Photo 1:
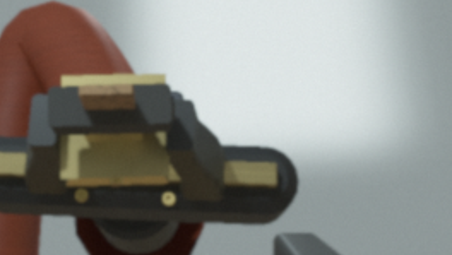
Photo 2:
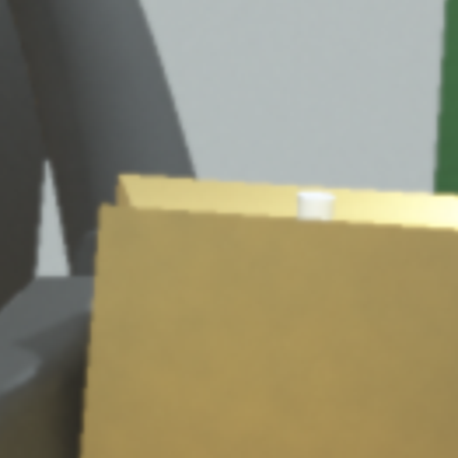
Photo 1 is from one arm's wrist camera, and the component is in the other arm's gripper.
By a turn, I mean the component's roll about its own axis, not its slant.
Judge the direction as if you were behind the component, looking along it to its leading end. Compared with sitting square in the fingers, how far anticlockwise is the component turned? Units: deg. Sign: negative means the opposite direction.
-4
